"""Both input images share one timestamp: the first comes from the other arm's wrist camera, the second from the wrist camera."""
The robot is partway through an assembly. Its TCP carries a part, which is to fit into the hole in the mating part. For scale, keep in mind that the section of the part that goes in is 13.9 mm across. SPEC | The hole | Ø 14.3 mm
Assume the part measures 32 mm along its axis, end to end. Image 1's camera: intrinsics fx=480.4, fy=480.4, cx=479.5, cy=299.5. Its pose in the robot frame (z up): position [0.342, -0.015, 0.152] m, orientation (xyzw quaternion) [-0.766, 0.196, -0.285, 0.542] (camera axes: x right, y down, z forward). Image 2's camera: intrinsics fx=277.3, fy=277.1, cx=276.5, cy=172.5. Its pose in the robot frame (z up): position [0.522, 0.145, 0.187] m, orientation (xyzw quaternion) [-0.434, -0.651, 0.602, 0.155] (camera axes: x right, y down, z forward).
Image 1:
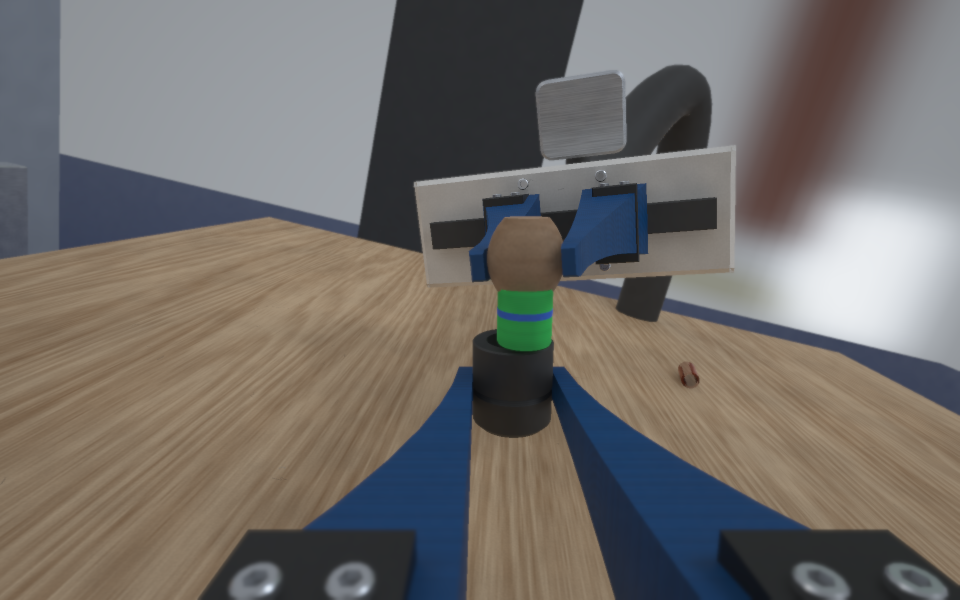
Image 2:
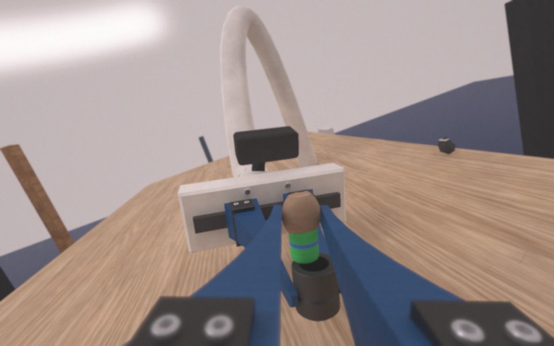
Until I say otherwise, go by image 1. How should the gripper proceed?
Move the part 2.9 mm to the left and 5.6 mm further from the camera. Then guide it straight in.
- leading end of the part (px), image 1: (524,342)
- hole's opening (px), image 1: (513,339)
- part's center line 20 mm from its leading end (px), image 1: (525,265)
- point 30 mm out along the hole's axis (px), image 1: (515,227)
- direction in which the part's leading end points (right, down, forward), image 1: [0.00, 0.97, 0.24]
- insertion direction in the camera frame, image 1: [0.00, 0.97, 0.24]
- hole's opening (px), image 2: (314,263)
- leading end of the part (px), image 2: (305,256)
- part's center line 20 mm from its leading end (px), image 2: (301,217)
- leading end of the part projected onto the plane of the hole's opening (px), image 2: (305,258)
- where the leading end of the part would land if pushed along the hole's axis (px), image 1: (523,347)

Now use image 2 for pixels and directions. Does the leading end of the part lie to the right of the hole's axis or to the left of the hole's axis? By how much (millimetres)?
4.1 mm left

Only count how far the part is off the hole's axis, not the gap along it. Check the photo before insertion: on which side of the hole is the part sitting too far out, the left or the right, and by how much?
The left, 4.1 mm
